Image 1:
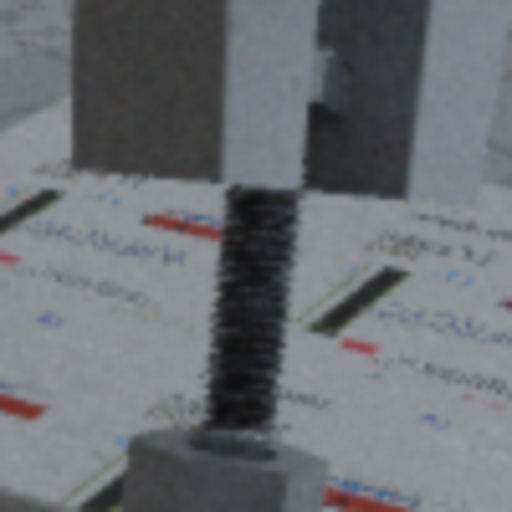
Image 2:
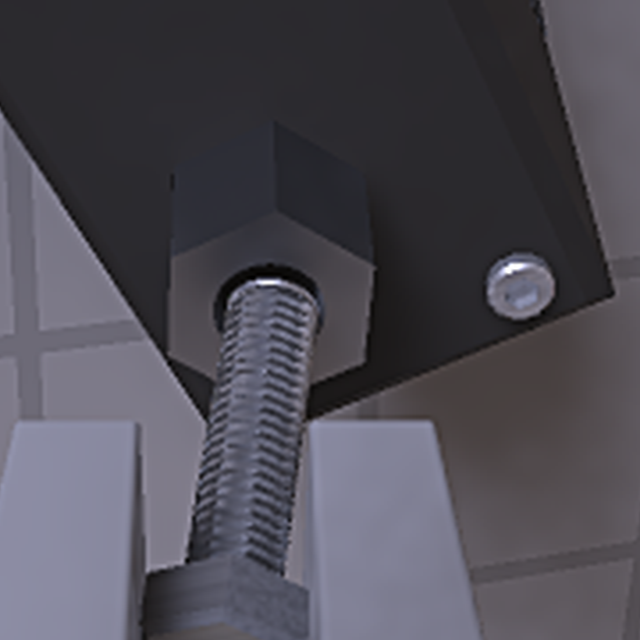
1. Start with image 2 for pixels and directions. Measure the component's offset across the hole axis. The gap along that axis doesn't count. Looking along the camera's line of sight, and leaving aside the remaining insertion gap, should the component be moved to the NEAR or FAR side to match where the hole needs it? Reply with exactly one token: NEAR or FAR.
FAR
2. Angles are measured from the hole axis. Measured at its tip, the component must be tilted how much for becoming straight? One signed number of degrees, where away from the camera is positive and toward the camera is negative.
+13°
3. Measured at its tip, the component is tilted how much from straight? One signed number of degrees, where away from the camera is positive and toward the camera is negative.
-13°
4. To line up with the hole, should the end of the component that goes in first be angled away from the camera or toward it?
away
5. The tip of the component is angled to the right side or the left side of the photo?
It is angled to the right side.
